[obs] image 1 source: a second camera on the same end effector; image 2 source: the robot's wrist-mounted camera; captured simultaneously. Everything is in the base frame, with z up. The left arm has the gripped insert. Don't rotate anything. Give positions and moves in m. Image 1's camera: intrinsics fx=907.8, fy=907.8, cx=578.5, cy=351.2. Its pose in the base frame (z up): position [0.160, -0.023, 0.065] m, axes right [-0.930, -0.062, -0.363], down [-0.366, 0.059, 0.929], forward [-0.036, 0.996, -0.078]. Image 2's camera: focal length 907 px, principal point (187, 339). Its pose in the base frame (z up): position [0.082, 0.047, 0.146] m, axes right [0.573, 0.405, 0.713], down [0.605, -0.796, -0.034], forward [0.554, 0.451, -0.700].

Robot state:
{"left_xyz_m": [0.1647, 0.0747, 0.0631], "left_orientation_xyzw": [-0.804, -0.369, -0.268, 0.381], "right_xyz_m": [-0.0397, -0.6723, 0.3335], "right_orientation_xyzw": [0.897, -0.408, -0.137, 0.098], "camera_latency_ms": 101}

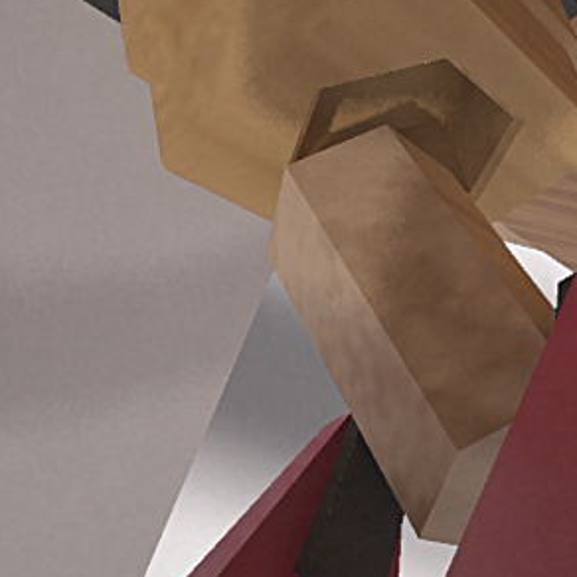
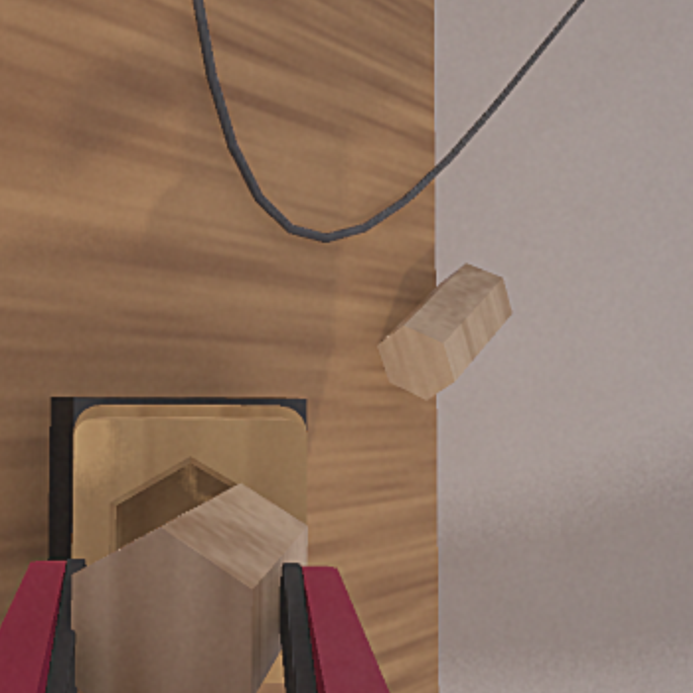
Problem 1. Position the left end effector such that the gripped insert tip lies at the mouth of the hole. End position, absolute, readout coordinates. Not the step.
[0.1623, 0.0741, 0.0543]
